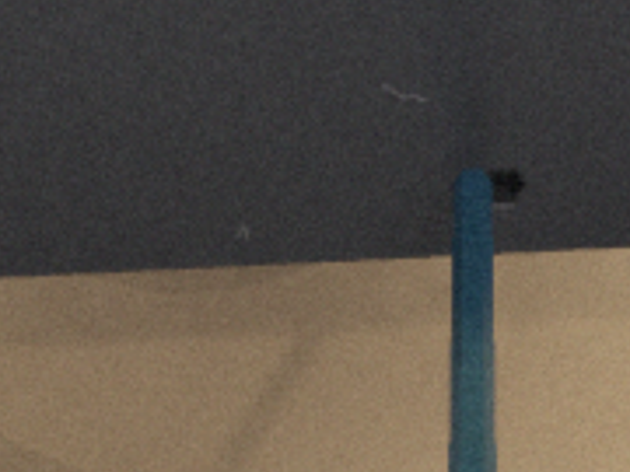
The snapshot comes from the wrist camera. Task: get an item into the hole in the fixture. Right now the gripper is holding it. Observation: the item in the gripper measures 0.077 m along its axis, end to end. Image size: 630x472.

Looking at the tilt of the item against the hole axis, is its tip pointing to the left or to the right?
right
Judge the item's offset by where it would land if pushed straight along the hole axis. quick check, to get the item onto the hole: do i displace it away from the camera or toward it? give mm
away from the camera, 1.4 mm
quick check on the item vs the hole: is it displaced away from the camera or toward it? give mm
toward the camera, 1.4 mm
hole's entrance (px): (502, 189)
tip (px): (472, 182)
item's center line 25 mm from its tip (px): (472, 404)
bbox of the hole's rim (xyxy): [480, 172, 523, 206]
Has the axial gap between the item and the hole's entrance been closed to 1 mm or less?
yes
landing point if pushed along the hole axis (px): (472, 180)
